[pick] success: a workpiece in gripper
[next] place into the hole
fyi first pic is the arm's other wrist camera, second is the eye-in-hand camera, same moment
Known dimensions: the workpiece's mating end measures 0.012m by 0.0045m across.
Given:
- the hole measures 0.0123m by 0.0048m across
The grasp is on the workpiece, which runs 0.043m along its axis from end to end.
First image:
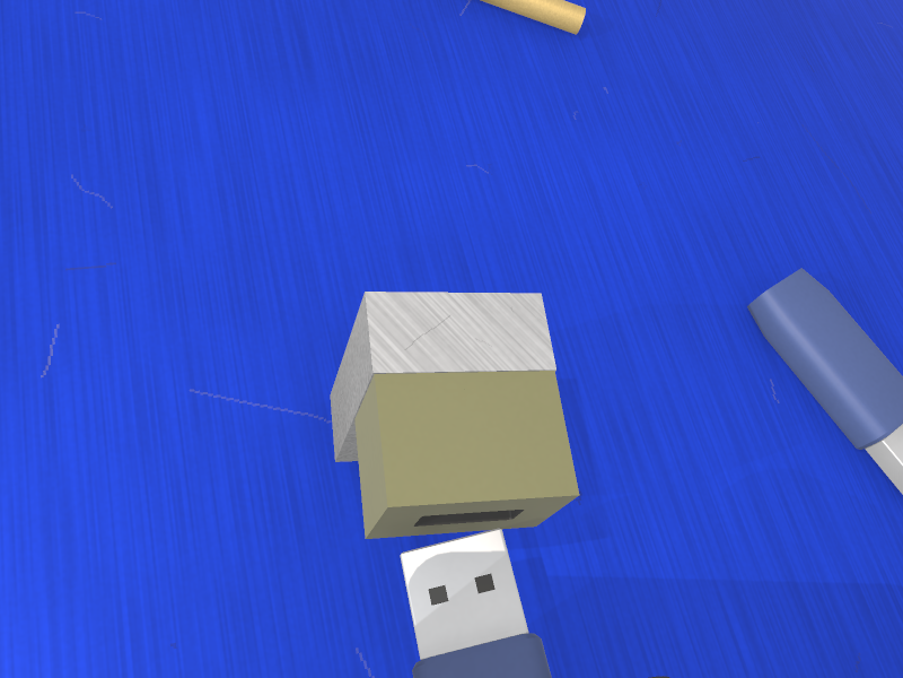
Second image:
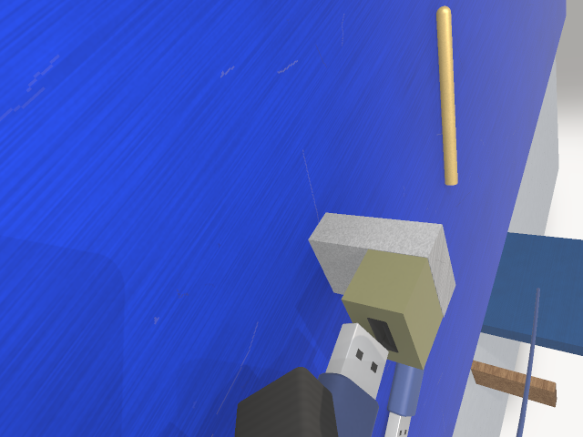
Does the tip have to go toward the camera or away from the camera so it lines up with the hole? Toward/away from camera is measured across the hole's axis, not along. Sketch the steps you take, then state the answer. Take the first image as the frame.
The first image: tip at [452, 544], hole at [468, 517]
The second image: tip at [366, 337], hole at [383, 335]
Let g be the gap along the axis, d the offset away from the first image's camera, and s the offset to the right in the first image
s ≈ -2.3 mm
In the first image it looks 2.8 mm out along the axis: 0.98 g + 0.22 d = 2.8
In the second image it looks -3.1 mm across the axis (right is positive): -0.74 d + 0.67 s = -3.1
Solving: g = 2.4 mm, d = 2.1 mm
=> Toward
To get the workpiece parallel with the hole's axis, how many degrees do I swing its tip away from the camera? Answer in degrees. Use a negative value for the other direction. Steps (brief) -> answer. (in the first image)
Tip at [452, 544]
10 mm back along its center line: [472, 632]
If it were straight, that would be at [464, 635]
The difference has a component of 0.7 px toward the camera
At about 0.91 px/mm, that's 0.7 / 0.91 = 0.8 mm
Its back end leans asin(0.8 / 10) = 5° that way, so its tip points away from the camera
=> -5
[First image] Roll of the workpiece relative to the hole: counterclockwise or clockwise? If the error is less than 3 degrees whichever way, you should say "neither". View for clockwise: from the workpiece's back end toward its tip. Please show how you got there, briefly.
Across its tip, its midline runs from [402, 557] to [502, 532]
Matched to the hole, that would run from [402, 552] to [500, 537]
So it's rolled about 20° counterclockwise
=> Counterclockwise
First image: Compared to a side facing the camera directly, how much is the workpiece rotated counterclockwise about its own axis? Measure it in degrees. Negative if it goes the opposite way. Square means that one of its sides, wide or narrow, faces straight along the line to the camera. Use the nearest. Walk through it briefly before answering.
Across its tip, its midline runs from [402, 557] to [502, 532]
Square to the camera, that would run from [401, 556] to [502, 532]
So it's rolled about 2° counterclockwise
=> 2
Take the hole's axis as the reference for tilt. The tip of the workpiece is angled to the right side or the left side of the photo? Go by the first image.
It is angled to the left side.
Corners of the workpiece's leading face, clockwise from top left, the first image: [399, 552], [501, 526], [503, 537], [405, 562]
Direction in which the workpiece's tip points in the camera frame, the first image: [-0.21, -0.85, 0.49]
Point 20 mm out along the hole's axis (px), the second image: [345, 418]
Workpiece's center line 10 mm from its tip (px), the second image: [352, 379]
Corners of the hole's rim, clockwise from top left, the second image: [366, 317], [386, 322], [399, 353], [379, 347]
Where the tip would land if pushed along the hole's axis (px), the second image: [370, 328]
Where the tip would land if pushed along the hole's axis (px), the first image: [449, 524]
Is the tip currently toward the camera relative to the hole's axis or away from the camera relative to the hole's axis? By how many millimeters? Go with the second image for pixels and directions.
0.2 mm toward
